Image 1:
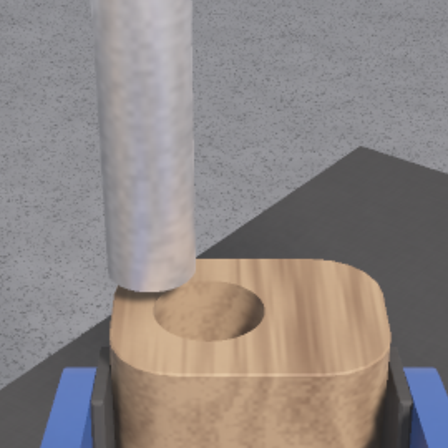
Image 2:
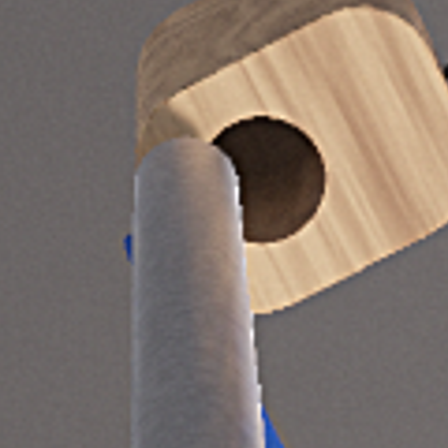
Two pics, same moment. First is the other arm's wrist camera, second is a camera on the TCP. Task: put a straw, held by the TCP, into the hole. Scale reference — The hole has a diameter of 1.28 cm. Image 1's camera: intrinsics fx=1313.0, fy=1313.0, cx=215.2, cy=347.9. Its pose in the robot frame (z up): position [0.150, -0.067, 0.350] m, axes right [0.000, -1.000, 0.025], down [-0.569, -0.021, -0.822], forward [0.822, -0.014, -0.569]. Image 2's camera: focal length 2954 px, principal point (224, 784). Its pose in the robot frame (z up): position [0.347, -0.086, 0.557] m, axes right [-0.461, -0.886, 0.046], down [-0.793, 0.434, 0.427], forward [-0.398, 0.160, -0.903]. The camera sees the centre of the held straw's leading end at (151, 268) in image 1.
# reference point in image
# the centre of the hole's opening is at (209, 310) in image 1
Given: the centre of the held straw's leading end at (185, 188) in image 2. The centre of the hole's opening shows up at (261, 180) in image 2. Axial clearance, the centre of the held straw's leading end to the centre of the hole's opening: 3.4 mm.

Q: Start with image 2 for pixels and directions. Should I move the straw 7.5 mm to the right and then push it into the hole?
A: Yes. It's already straight, so go ahead.
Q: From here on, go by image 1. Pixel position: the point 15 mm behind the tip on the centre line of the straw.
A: (147, 150)
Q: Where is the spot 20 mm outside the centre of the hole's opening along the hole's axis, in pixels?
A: (208, 151)
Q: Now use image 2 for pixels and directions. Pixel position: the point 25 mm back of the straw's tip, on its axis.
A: (189, 263)
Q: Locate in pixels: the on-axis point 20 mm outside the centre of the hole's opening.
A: (268, 234)
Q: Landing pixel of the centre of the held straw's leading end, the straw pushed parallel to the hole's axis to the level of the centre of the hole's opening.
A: (185, 179)
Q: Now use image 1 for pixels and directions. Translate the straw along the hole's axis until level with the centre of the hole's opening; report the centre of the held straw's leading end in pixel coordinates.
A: (152, 293)
